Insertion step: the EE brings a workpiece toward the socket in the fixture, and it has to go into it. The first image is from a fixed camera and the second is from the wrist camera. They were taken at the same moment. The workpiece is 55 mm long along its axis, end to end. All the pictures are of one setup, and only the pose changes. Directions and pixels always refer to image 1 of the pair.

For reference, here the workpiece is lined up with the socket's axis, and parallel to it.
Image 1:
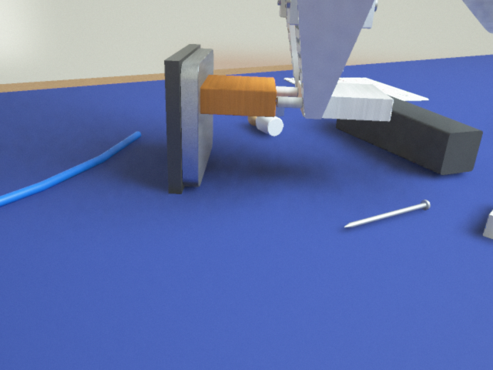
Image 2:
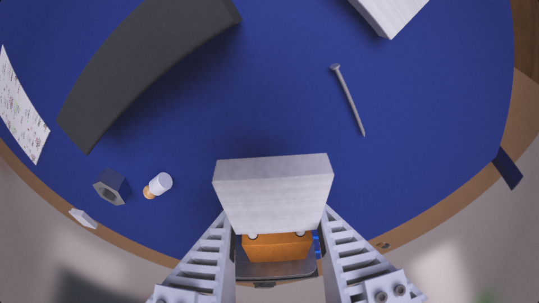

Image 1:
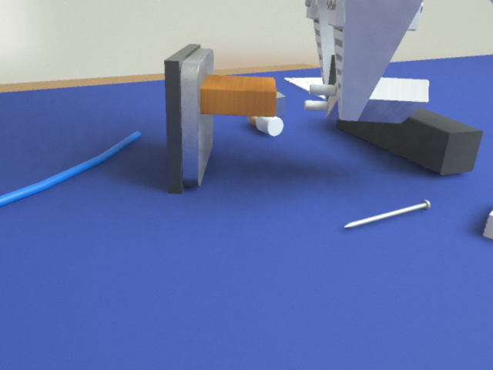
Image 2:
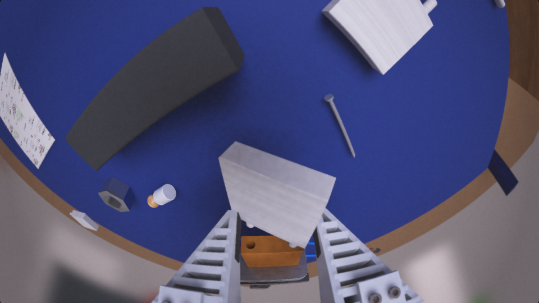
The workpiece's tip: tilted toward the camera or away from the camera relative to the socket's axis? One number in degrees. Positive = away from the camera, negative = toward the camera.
2
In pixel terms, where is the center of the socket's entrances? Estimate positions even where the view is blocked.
[274, 96]
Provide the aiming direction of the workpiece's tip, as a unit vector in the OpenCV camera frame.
[-1.00, -0.06, 0.04]

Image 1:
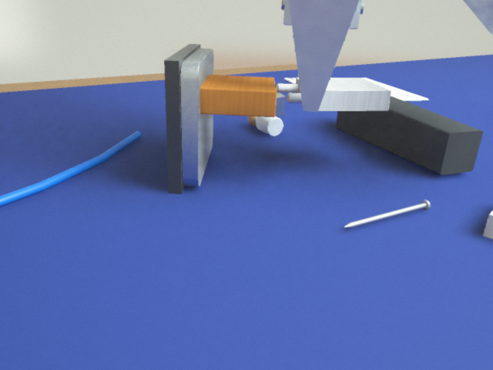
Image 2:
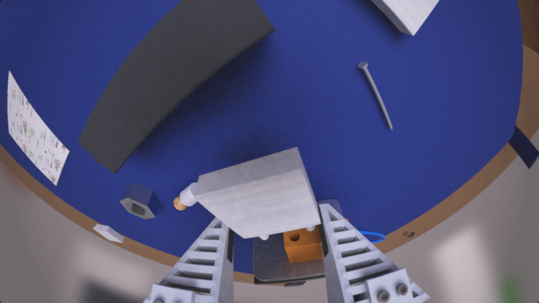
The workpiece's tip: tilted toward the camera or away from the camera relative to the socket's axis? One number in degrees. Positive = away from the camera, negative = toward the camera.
-10
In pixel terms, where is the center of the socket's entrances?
[274, 96]
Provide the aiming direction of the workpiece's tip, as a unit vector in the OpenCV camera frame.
[-0.99, 0.03, -0.16]

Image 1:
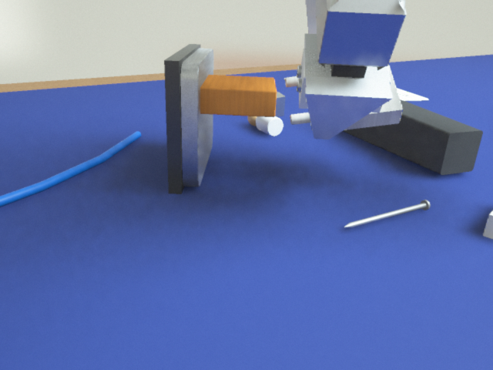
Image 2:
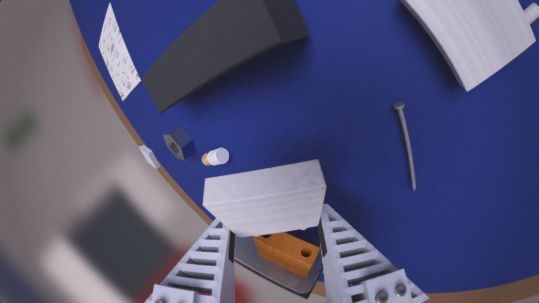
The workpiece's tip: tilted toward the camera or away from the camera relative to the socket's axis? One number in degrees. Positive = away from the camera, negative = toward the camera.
3
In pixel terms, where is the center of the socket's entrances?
[274, 96]
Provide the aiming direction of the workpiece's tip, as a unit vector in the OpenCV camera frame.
[-0.99, 0.11, 0.08]
